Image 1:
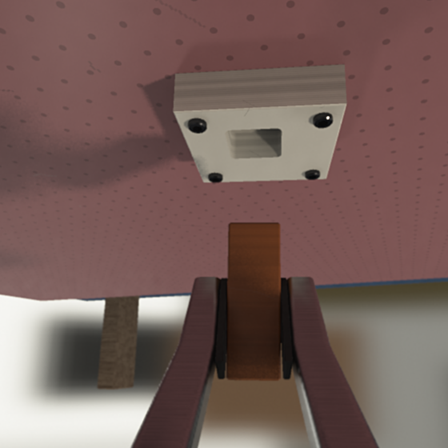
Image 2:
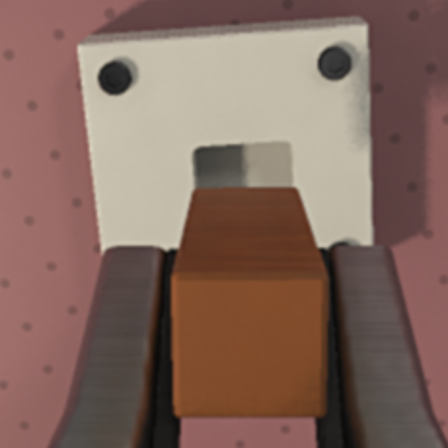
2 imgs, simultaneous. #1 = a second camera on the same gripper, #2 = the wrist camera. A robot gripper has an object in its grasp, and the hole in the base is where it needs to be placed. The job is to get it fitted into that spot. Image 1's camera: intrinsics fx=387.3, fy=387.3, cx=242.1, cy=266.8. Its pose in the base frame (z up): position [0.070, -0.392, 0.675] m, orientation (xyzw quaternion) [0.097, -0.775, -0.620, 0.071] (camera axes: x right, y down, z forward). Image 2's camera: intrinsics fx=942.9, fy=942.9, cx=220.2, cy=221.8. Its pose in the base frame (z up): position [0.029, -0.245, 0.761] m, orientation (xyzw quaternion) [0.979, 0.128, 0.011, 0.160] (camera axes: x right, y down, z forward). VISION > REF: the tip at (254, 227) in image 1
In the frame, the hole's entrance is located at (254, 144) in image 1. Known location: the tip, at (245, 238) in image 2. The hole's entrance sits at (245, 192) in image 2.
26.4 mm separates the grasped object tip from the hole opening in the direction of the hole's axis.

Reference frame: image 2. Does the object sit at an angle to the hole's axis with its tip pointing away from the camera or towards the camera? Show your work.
Tip at (245, 238)
30 mm back along its center line: (248, 305)
If it were straight, that would be at (247, 331)
The difference has a component of 24.7 px towards the camera
At about 8.53 px/mm, that's 24.7 / 8.53 = 2.9 mm
Its rear end leans asin(2.9 / 30) = 6° that way, so its tip points away from the camera
Answer: Away
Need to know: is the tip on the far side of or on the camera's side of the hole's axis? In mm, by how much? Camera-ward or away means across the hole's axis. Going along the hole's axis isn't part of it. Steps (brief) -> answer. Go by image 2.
Image 2: tip at (245, 238), hole at (245, 192)
Image 1: tip at (254, 227), hole at (254, 144)
Let g be the gap along the axis, d the offset away from image 2's camera, and s the offset to the right in image 2
s ≈ 0.0 mm
In image 2 it looks 6.3 mm out along the axis: 0.29 g + 0.96 d = 6.3
In image 1 it looks 23.5 mm out along the axis: 0.86 g - 0.51 d + 0.01 s = 23.5
Solving: g = 26.5 mm, d = -1.4 mm
Answer: 1.4 mm to the camera's side
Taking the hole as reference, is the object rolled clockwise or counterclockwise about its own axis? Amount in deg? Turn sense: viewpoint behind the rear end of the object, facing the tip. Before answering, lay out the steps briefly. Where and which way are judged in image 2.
Across its tip, its midline runs from (197, 238) to (294, 238)
Matched to the hole, that would run from (197, 241) to (294, 235)
So it's rolled about 3° clockwise
Answer: 3° clockwise
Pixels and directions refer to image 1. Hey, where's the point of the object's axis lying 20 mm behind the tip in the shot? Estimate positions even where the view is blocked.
(253, 295)
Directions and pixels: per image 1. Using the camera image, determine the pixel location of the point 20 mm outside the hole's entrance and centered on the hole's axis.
(254, 205)
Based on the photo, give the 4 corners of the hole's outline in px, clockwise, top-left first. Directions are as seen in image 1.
(224, 130), (281, 128), (281, 157), (230, 158)
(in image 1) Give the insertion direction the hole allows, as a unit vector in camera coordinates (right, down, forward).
[0.01, -0.98, 0.22]
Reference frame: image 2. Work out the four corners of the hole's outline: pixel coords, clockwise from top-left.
(190, 146), (293, 140), (297, 236), (198, 242)
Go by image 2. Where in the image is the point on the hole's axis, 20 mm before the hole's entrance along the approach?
(245, 232)
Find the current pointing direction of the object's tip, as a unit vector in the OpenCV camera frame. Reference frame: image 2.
[0.02, -0.22, 0.97]
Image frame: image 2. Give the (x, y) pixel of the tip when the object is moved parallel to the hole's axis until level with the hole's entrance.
(244, 184)
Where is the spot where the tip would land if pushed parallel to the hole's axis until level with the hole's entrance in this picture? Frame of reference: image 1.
(254, 146)
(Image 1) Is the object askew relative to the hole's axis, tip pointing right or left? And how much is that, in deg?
0°
